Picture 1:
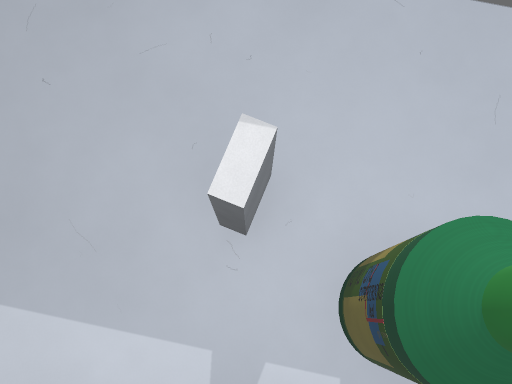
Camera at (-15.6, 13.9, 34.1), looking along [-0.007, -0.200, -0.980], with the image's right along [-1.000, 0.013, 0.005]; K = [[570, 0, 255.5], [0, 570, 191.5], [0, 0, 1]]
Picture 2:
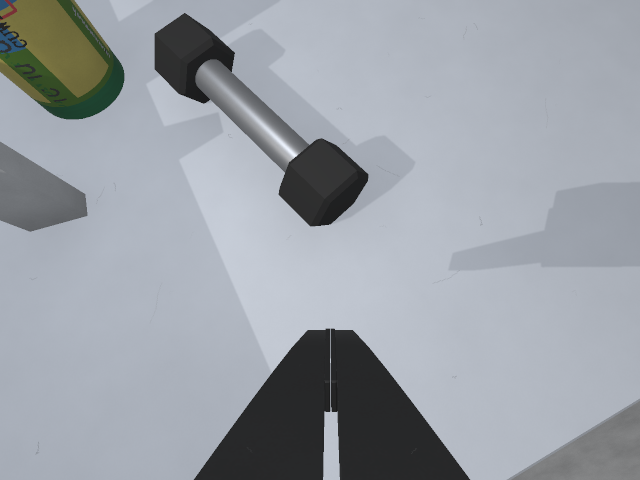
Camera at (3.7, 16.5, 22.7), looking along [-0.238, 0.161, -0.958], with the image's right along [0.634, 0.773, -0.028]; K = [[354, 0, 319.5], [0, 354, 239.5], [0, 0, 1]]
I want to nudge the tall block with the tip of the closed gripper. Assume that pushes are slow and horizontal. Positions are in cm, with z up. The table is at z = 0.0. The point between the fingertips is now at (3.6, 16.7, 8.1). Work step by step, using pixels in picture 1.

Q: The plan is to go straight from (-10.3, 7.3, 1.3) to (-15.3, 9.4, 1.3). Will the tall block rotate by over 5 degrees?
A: Center of mass: (244, 183)
Path: (160, 194) to (247, 229)
Looking along the push, its line passes 1.8 cm right of the center of mass.
Pushing on the right turns it counterclockwise.
Answer: Yes
